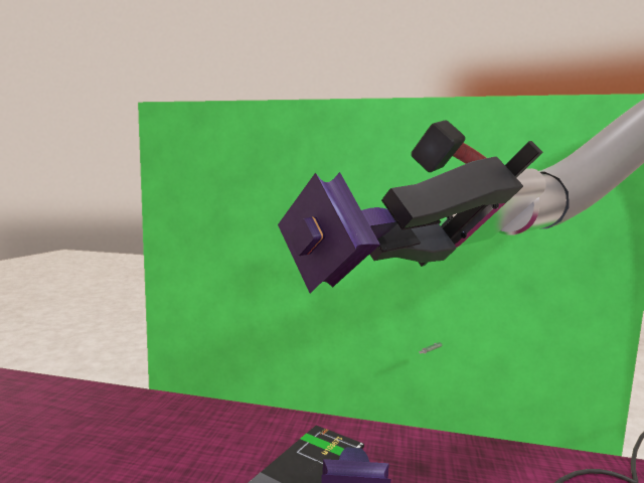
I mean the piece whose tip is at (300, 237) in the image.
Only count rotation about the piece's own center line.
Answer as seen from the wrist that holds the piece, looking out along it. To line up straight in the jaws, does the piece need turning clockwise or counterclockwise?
clockwise
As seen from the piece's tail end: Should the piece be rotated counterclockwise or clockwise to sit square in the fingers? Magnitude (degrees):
clockwise, 6 degrees
